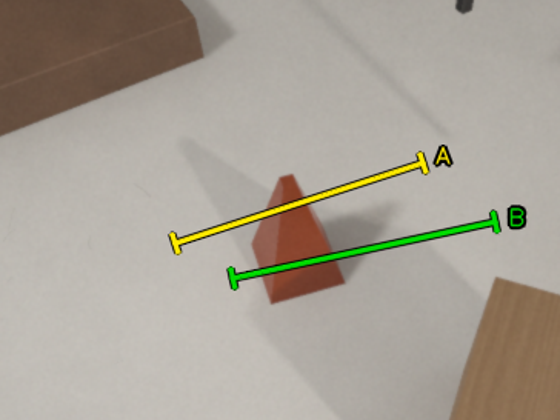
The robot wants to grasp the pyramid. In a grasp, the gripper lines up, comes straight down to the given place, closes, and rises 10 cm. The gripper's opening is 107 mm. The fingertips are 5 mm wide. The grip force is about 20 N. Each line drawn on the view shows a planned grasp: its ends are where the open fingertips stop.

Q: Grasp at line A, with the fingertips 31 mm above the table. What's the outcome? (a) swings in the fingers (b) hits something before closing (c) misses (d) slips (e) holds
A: e
